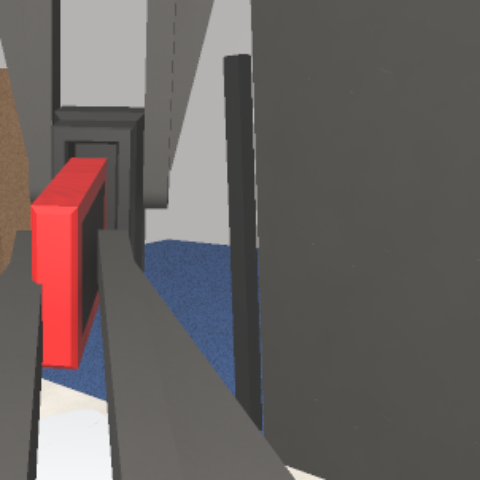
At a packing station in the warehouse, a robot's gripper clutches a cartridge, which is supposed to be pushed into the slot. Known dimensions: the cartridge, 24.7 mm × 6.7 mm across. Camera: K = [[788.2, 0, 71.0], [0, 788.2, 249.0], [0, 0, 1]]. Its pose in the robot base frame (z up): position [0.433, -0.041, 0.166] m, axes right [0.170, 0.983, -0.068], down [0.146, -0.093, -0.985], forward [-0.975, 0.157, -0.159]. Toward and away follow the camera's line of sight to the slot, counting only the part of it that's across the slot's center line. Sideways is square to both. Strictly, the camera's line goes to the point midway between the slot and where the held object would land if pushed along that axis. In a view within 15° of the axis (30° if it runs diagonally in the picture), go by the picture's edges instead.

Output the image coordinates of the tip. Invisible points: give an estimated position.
x=89, y=220
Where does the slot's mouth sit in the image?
x=91, y=214
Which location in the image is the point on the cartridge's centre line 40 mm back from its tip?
x=55, y=289
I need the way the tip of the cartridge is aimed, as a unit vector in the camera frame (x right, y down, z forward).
[0.15, -0.28, 0.95]
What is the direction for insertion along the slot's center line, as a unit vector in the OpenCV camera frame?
[0.15, -0.28, 0.95]
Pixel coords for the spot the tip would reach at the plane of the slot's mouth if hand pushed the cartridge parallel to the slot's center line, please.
x=90, y=220
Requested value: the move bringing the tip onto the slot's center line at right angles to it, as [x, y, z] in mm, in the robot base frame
[0.2, 0.2, 1.1]
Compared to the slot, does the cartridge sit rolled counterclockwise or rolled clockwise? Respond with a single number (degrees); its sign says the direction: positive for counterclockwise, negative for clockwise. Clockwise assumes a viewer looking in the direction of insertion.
0
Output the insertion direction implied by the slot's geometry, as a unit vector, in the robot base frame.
[-0.94, 0.32, 0.11]
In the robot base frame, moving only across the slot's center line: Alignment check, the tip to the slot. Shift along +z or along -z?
+z
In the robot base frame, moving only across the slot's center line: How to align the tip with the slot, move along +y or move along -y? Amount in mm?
+y, 0.2 mm
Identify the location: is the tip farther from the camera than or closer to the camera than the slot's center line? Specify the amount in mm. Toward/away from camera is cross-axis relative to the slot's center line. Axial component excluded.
Farther, 1.1 mm
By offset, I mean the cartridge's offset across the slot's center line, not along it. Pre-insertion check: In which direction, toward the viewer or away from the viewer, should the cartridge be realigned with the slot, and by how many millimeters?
Toward the viewer, 1.1 mm
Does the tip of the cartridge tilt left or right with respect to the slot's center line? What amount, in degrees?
0 deg
